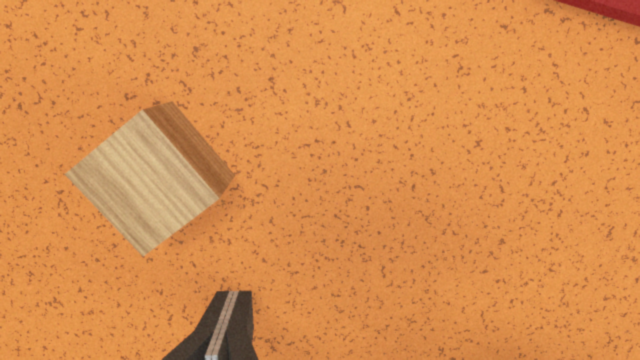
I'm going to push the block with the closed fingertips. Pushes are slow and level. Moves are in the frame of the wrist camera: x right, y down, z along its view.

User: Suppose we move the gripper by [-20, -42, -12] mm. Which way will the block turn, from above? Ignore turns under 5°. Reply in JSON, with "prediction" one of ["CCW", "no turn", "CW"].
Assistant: {"prediction": "CW"}

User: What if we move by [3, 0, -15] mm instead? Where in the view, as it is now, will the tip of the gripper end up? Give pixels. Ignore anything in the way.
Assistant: [235, 322]

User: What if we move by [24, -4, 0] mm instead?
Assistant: [296, 298]
